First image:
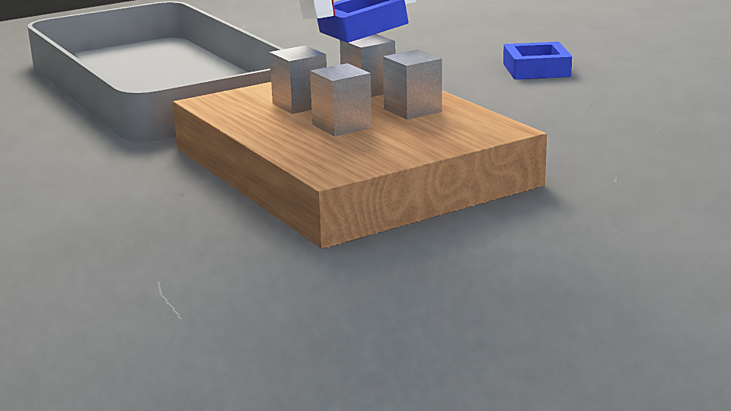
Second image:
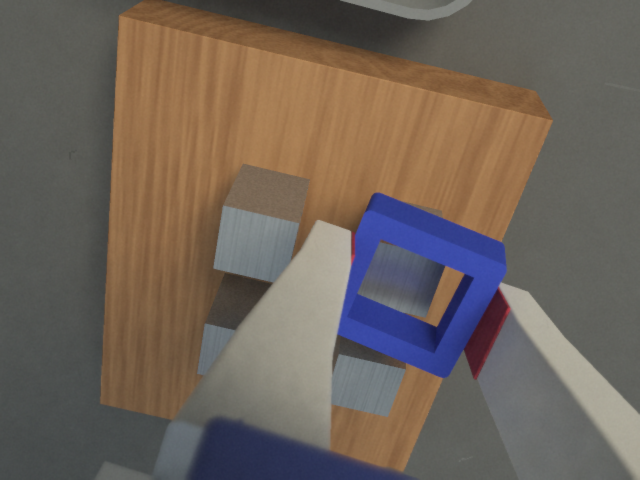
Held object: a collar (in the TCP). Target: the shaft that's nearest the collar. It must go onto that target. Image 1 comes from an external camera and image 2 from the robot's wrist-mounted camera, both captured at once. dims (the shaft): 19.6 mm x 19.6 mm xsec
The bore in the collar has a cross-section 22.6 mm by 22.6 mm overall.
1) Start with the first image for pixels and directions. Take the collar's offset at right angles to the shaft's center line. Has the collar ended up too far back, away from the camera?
Yes
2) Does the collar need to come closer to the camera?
Yes.
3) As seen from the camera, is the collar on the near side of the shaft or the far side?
far
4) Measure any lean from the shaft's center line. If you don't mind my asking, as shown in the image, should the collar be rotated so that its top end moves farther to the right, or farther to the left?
Its top end should move 9° farther to the right.
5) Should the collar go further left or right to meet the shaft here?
right
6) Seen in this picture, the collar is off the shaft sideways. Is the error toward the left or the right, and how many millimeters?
Toward the left, 1.6 mm
